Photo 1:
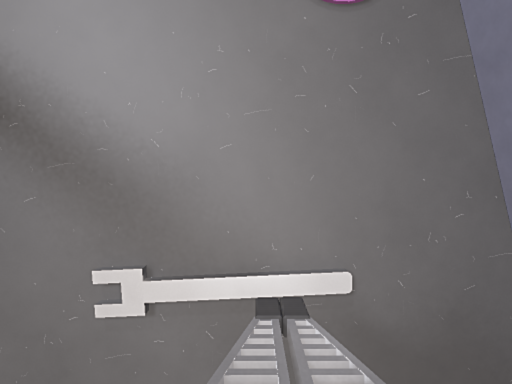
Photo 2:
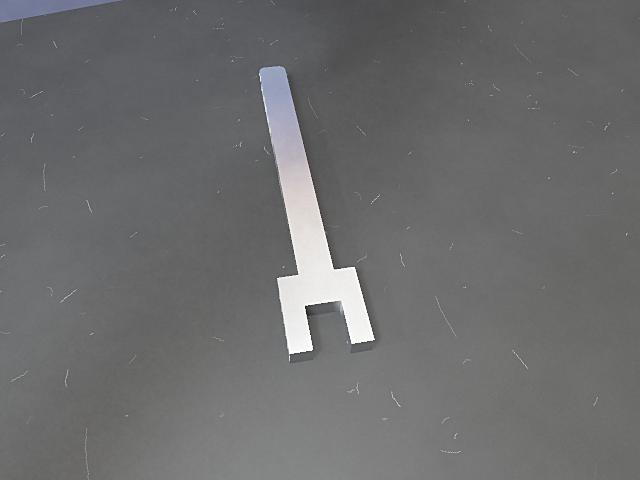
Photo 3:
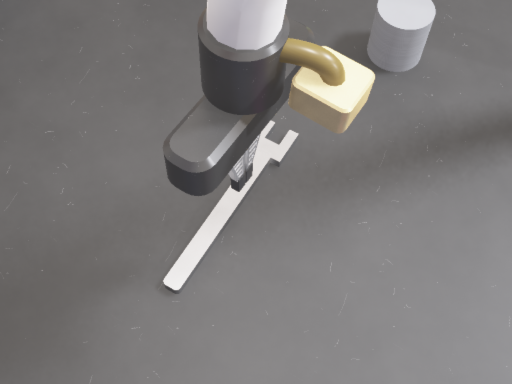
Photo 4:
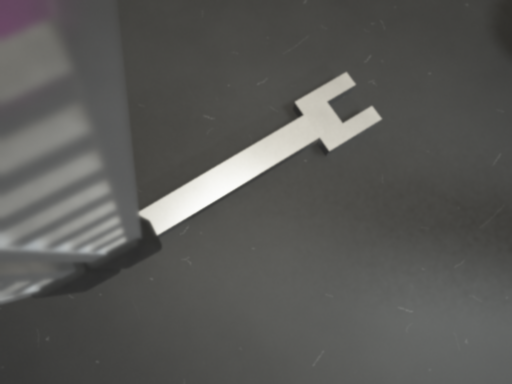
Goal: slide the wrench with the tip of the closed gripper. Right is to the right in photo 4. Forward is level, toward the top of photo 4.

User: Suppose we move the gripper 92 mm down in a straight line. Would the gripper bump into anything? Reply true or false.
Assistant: false
